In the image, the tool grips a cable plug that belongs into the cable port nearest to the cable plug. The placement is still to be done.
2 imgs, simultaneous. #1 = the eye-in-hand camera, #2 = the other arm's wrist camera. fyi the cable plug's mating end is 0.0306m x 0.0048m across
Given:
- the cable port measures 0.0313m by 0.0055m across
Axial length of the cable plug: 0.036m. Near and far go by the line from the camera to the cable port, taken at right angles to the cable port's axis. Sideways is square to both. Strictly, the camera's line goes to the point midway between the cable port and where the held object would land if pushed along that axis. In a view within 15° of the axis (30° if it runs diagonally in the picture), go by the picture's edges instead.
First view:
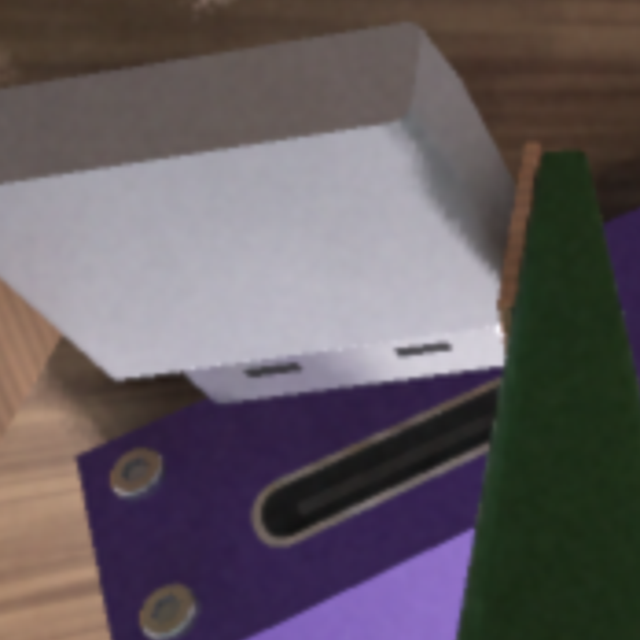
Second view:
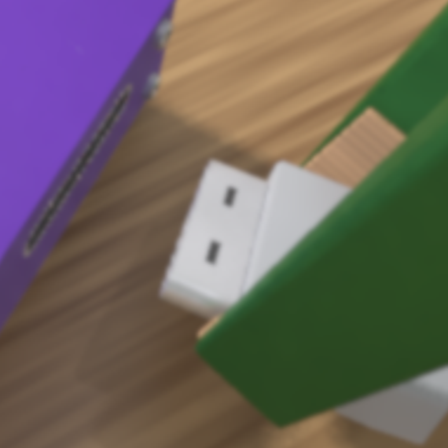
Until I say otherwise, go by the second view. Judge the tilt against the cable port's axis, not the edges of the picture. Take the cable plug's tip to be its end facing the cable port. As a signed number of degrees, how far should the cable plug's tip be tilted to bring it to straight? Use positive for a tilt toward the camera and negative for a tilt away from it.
-6°
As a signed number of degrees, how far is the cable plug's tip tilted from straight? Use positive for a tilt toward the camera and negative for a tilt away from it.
+6°
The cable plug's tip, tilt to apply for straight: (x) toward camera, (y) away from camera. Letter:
y
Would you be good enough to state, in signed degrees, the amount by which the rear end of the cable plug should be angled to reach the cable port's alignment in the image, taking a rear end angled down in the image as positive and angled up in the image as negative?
+5°
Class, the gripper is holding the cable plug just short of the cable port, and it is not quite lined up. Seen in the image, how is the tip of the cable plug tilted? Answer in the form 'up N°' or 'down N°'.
down 5°
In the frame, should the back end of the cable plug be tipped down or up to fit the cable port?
down
